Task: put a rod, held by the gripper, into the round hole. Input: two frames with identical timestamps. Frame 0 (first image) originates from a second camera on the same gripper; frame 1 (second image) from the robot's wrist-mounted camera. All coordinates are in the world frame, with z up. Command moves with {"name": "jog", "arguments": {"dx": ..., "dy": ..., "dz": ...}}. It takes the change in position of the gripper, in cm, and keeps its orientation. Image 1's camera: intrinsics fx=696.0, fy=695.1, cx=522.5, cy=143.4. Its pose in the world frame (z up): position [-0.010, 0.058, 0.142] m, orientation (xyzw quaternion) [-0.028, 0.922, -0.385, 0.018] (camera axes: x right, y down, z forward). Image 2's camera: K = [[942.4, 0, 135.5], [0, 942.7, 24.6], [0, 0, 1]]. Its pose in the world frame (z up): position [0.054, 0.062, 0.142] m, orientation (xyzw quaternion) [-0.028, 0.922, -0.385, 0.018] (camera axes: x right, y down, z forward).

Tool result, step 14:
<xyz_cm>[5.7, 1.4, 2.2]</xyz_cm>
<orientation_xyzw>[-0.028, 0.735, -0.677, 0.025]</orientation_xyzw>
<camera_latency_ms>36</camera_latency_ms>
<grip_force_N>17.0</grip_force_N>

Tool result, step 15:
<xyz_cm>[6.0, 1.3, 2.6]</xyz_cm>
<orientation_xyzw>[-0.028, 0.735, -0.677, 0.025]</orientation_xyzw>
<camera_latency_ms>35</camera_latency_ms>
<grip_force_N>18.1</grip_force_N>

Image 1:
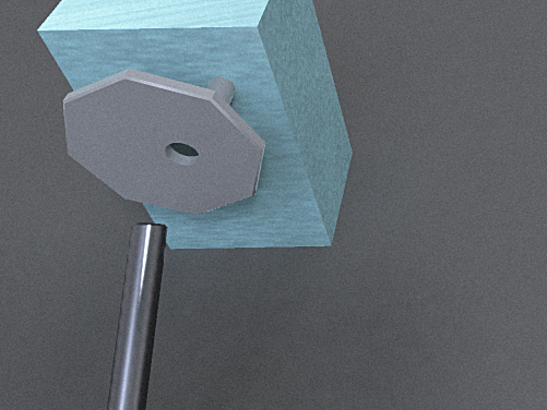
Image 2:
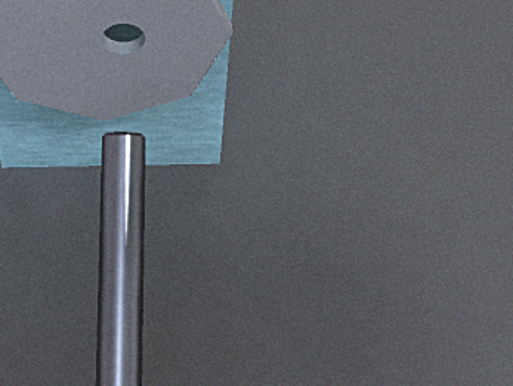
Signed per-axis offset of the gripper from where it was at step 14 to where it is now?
[0.3, -0.1, 0.4]
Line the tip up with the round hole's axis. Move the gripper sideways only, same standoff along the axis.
{"name": "jog", "arguments": {"dx": 0.0, "dy": 0.0, "dz": 0.0}}
